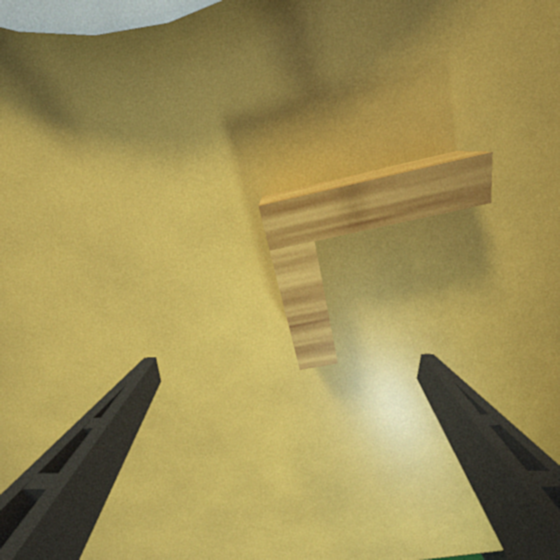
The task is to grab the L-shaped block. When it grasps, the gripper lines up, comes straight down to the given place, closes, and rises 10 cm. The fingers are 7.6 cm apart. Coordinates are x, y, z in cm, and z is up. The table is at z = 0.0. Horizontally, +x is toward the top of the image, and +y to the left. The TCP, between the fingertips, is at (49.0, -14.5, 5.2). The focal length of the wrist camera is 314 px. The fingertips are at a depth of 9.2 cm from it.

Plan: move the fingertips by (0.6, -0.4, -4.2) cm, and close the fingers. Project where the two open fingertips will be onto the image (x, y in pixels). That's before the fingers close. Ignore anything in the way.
(202, 290) and (389, 287)

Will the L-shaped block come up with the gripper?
Yes
